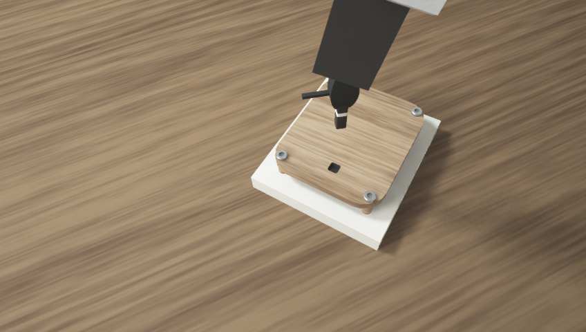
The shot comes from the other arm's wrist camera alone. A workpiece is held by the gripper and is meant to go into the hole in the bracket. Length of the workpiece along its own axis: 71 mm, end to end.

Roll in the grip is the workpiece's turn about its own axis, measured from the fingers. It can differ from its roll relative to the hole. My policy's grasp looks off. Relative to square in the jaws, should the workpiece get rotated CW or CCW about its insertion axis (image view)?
CW
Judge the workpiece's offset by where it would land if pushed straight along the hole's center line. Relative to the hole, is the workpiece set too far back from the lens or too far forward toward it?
Too far back from the lens, 1.4 mm.
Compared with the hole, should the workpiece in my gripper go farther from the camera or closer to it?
It should go closer to the camera.
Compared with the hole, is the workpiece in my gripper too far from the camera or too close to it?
It's too far from the camera.
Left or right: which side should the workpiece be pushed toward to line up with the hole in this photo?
left
